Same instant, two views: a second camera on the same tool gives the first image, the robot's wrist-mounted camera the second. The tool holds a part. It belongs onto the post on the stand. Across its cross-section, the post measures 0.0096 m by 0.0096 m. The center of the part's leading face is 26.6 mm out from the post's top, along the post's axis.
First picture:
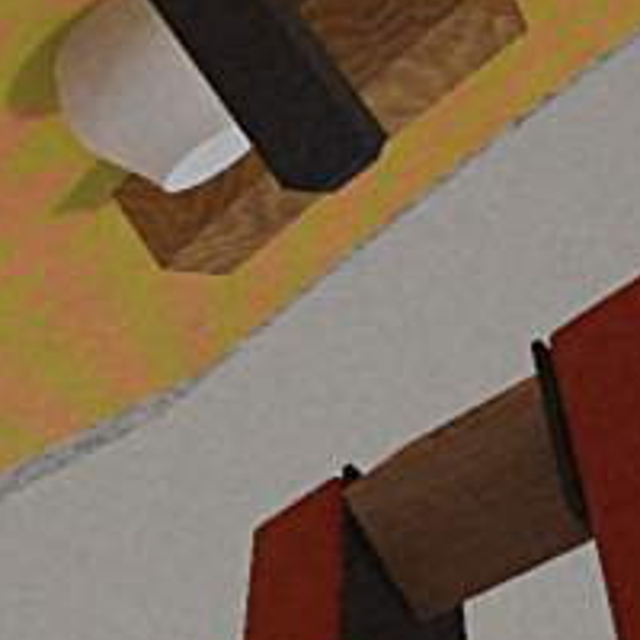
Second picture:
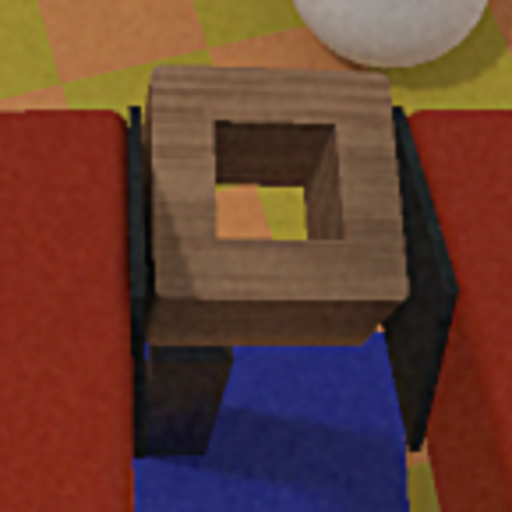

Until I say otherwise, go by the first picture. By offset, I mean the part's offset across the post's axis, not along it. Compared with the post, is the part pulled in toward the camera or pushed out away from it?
Pushed out
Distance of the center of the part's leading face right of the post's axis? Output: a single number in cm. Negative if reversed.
-0.4
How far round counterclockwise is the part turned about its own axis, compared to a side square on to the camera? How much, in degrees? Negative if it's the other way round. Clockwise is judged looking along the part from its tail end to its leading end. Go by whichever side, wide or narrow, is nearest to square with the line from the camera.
18
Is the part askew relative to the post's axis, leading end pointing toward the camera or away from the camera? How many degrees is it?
toward, 1°
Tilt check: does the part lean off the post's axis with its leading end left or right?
right
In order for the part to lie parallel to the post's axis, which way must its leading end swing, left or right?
left
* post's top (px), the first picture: (347, 176)
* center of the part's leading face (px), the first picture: (460, 420)
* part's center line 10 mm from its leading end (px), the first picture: (509, 506)
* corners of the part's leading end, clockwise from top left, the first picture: (337, 494), (403, 445), (569, 354), (533, 387)
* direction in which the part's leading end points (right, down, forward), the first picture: [-0.50, -0.86, -0.13]
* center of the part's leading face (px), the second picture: (251, 238)
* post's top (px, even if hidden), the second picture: (192, 317)
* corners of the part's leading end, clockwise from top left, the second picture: (138, 134), (352, 139), (367, 346), (141, 345)
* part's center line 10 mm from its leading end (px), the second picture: (269, 199)
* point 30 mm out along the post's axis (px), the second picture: (207, 226)
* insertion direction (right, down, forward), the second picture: [-0.01, 0.29, 0.96]
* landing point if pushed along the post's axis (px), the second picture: (231, 316)
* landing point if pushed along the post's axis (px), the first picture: (313, 202)
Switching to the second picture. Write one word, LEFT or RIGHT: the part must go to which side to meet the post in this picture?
LEFT
